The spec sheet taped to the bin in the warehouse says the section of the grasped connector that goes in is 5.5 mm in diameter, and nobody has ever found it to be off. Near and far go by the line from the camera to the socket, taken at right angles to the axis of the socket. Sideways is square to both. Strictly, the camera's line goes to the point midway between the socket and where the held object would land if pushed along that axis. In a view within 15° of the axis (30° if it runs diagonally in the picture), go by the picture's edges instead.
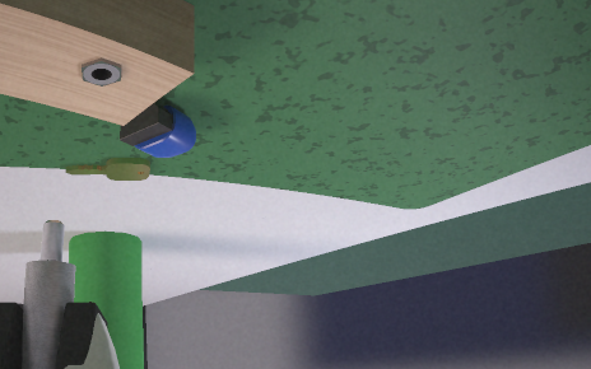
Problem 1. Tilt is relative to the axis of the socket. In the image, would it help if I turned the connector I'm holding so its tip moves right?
No

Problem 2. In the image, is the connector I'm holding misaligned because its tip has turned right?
Yes

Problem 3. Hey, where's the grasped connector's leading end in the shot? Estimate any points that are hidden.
(54, 222)

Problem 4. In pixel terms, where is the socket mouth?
(101, 74)

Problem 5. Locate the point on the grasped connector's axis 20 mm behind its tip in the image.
(48, 302)

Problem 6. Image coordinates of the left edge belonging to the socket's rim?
(91, 73)

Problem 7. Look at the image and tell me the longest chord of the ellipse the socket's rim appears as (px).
21

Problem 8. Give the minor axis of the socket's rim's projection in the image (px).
12

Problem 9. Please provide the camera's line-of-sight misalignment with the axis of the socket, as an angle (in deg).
55

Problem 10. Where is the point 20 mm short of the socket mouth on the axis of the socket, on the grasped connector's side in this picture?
(96, 134)

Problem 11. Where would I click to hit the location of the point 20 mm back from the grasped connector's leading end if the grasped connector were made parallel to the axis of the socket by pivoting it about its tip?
(52, 302)

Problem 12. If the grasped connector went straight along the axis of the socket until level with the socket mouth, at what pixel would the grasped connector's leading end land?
(68, 73)

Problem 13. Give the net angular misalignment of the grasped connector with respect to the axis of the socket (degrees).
3
